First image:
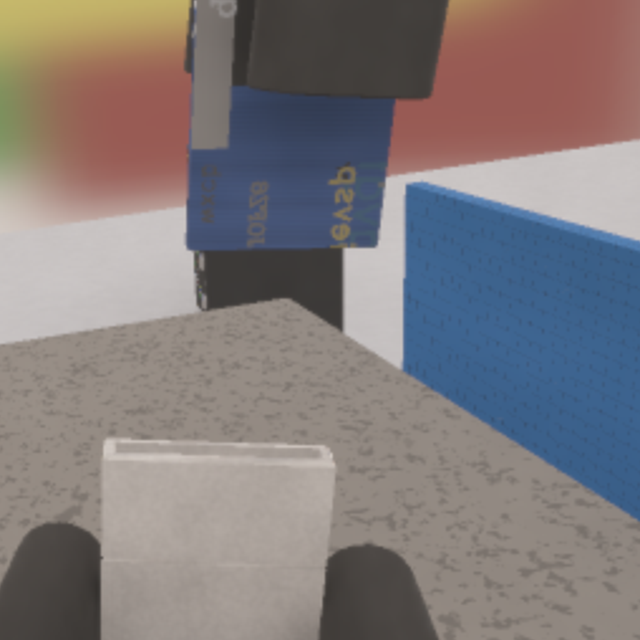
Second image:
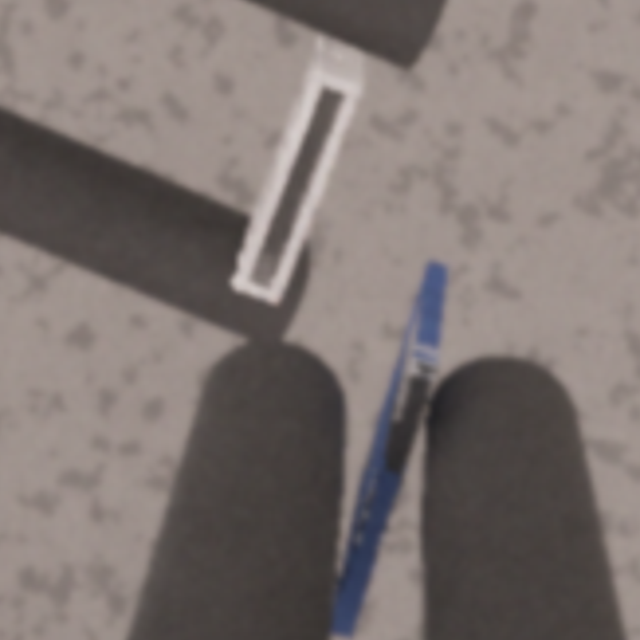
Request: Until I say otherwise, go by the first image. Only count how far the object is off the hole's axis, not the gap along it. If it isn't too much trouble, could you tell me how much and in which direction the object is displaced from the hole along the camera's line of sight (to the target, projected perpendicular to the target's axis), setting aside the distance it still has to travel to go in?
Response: 16 mm away from the camera
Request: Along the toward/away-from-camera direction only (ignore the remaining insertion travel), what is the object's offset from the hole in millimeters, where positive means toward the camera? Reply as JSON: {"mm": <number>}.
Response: {"mm": -16}
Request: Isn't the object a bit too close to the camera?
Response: No
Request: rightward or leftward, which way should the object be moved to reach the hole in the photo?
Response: leftward
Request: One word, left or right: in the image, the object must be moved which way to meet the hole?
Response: left
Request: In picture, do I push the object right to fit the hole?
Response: No
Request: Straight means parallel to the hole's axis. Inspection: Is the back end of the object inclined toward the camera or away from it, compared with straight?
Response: The back end is inclined 5° toward the camera.
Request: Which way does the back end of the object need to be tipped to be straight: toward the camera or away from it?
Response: The back end needs to be tipped away from the camera.
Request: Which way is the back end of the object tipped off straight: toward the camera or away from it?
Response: The back end is tipped toward the camera.
